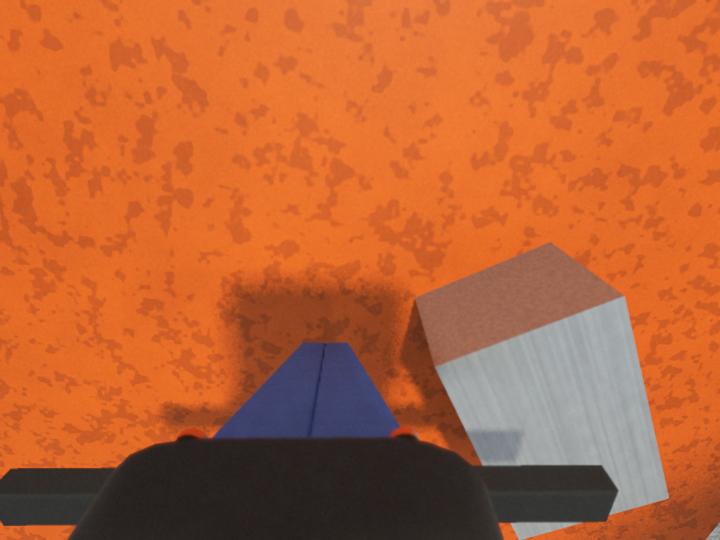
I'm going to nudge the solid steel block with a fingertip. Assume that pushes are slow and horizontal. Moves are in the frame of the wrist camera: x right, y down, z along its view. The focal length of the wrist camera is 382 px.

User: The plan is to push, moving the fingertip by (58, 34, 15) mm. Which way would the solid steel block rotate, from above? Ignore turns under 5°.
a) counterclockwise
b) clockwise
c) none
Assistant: a

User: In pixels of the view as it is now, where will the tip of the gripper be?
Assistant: (504, 439)

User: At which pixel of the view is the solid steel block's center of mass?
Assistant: (534, 392)

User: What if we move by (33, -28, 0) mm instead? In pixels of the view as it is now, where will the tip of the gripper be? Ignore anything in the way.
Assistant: (437, 251)
